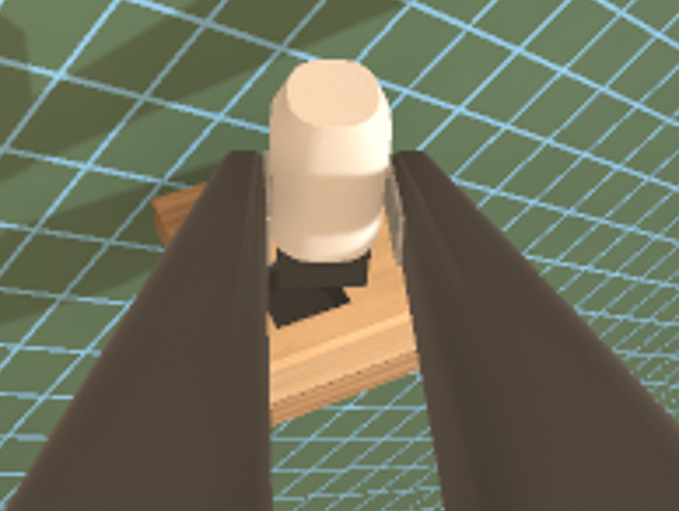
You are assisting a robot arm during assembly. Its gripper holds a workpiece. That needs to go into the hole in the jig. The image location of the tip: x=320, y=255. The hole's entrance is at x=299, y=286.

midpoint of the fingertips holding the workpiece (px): x=326, y=172
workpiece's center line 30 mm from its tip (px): x=329, y=135
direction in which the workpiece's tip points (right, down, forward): [0.00, 0.62, 0.79]
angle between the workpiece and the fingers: 66°
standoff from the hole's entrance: 21 mm
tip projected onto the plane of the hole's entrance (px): x=314, y=317
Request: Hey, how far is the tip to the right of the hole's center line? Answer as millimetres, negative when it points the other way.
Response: 3
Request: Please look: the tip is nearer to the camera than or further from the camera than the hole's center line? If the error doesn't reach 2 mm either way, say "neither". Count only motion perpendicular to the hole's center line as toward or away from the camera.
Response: nearer
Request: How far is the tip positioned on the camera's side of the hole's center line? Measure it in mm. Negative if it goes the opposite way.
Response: 6
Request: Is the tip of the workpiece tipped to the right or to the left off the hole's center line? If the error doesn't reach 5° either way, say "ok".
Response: ok
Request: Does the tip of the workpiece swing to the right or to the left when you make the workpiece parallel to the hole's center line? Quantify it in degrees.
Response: left, 1°
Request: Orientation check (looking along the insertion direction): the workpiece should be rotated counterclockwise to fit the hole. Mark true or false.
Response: True
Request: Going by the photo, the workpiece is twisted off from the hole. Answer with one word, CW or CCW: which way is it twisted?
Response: CW
